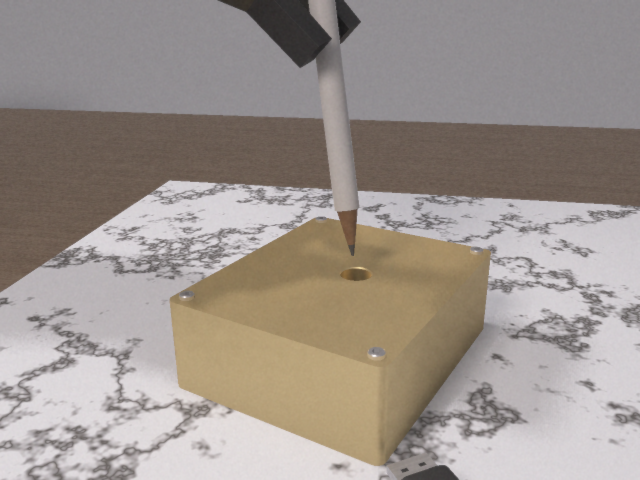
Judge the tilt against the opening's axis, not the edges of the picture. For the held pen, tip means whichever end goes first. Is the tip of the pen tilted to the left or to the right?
The tip is tilted to the right.
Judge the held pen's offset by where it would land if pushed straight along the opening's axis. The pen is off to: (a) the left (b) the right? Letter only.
a
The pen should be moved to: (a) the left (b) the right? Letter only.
b
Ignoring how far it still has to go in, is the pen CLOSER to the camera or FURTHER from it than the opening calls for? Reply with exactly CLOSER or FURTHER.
CLOSER
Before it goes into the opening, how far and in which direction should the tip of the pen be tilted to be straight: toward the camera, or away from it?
12° away from the camera
